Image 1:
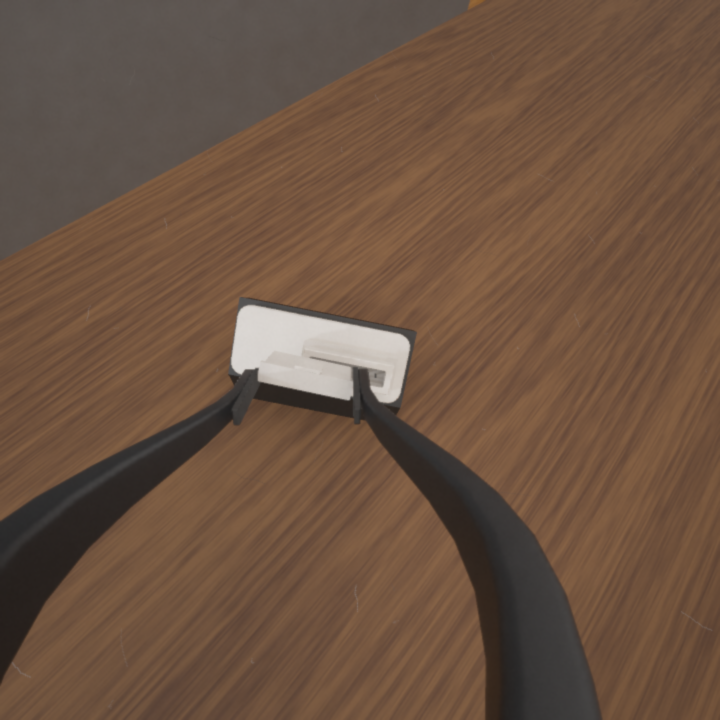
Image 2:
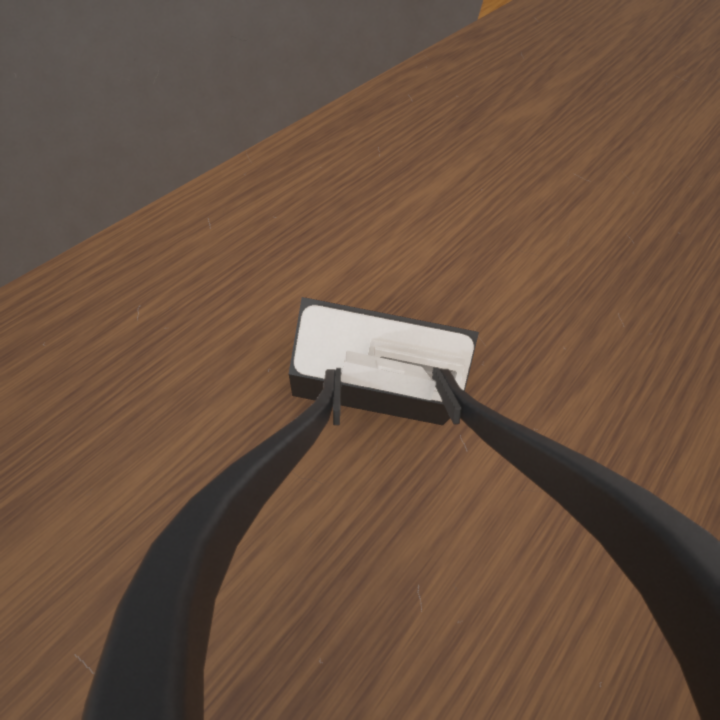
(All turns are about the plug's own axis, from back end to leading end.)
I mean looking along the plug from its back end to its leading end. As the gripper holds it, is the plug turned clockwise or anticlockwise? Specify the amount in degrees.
clockwise, 13.0 degrees

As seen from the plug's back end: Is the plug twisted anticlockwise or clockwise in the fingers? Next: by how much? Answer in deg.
clockwise, 13.0 degrees
